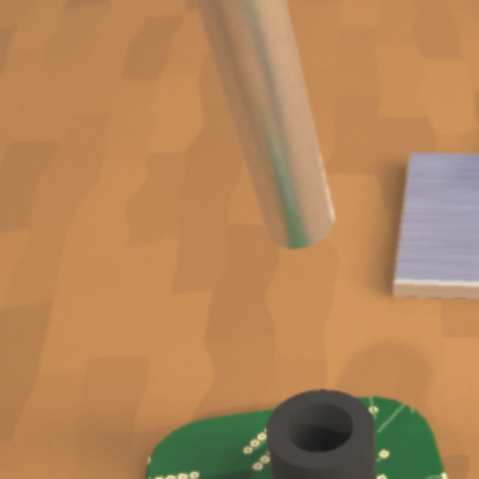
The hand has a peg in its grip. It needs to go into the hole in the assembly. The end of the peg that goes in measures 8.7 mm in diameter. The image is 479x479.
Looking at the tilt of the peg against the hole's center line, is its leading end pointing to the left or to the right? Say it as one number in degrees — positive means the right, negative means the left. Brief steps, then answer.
Leading end at [300, 225]
20 mm back along its center line: [266, 97]
If it were straight, that would be at [286, 74]
The difference has a component of 22.0 px to the left
At about 9.09 px/mm, that's 22.0 / 9.09 = 2.4 mm
Its top leans asin(2.4 / 20) = 7° that way, so its leading end points to the right
Answer: 7
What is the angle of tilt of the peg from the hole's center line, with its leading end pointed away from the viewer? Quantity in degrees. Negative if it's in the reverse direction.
11
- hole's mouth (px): [320, 427]
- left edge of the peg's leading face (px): [271, 230]
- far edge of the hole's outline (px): [317, 403]
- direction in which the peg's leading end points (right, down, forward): [0.15, 0.50, 0.85]
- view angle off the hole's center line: 44 deg
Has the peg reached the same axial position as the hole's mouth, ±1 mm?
no
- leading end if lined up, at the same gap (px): [301, 225]
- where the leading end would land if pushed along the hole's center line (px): [319, 427]
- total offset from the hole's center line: 0.1 mm
